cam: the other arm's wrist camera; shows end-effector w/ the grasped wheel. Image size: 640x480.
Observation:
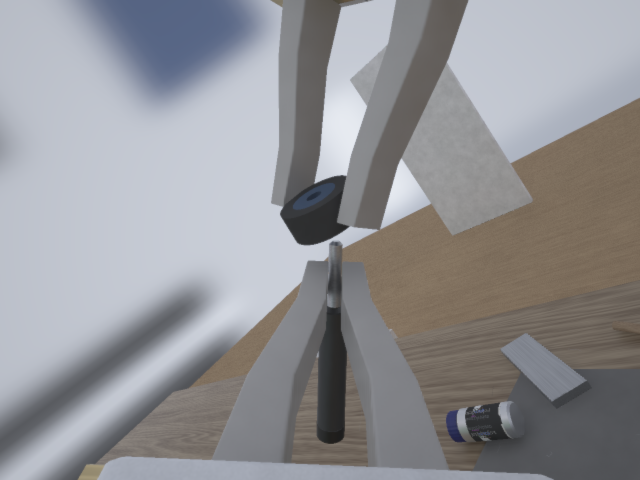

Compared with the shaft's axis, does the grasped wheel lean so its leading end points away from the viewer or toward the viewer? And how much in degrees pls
away, 15°

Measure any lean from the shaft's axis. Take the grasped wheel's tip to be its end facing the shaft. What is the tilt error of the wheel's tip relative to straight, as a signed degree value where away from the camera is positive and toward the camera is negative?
+15°

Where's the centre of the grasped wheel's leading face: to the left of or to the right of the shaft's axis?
left

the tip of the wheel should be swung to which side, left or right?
left

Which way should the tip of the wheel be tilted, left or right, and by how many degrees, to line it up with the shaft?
Left, 28 degrees
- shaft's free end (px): (335, 241)
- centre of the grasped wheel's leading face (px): (329, 223)
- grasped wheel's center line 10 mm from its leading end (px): (318, 205)
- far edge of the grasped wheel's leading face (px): (326, 210)
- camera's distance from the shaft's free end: 18.8 cm
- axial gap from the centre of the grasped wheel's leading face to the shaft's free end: 8.8 mm
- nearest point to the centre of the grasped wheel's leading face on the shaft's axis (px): (336, 222)
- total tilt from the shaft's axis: 32°
